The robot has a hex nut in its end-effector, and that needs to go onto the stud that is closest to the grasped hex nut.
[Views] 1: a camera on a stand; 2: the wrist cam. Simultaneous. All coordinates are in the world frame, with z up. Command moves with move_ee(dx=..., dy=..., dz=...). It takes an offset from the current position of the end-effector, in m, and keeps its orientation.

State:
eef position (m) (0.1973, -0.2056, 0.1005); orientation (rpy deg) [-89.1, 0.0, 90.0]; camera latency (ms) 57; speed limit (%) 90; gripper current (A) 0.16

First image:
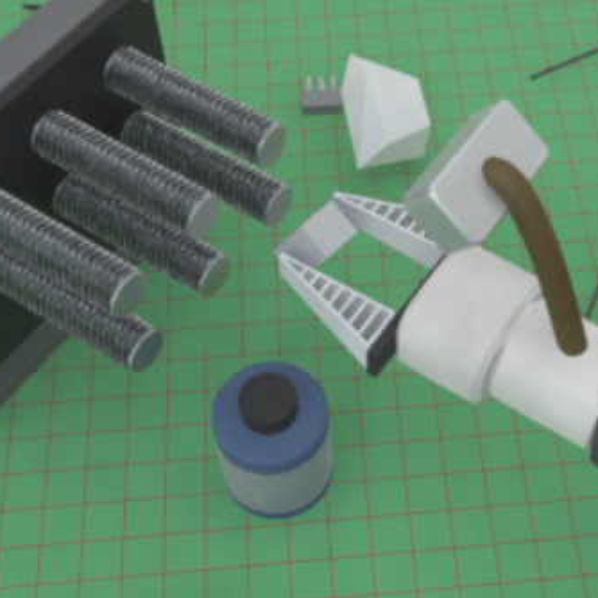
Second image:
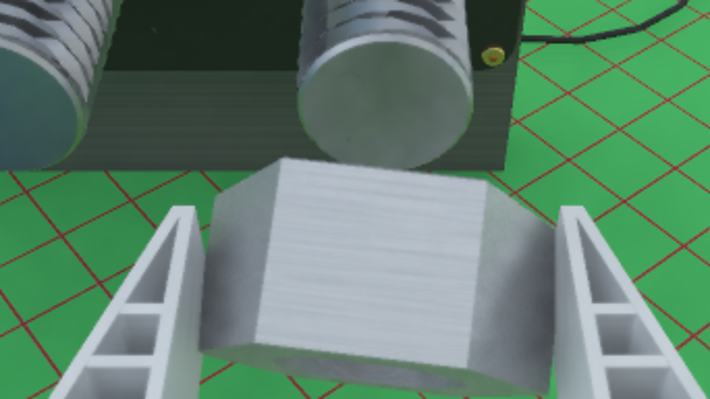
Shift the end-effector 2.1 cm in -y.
move_ee(dx=0.0000, dy=-0.0210, dz=0.0000)
